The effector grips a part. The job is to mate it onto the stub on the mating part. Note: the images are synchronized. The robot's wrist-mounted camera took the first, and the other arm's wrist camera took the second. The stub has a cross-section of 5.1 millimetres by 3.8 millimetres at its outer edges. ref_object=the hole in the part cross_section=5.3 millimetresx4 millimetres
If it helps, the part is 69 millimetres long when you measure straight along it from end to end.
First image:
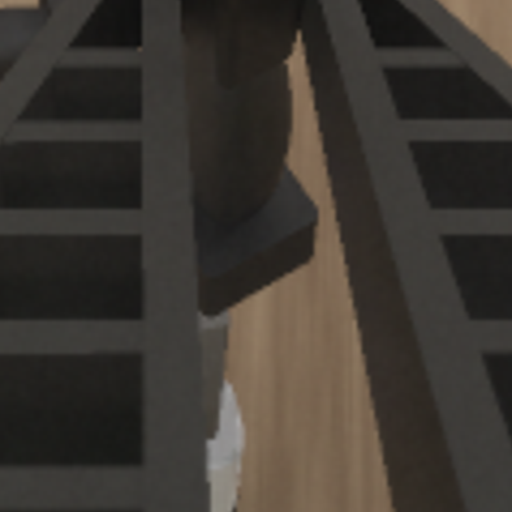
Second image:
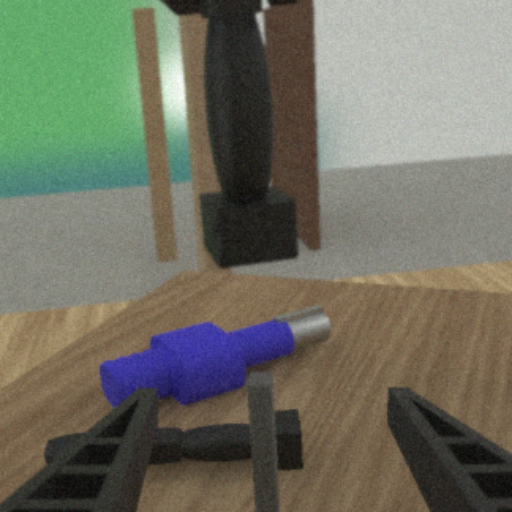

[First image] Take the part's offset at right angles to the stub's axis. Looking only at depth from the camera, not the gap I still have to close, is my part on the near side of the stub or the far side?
It's on the near side.

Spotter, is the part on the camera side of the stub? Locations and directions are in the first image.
Yes

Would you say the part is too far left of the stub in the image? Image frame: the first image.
No

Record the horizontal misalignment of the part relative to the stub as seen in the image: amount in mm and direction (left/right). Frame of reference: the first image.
0.9 mm right

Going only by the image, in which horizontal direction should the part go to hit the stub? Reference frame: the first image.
Leftward

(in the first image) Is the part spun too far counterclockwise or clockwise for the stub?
Counterclockwise

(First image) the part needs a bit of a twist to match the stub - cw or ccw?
cw

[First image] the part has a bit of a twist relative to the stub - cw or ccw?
ccw
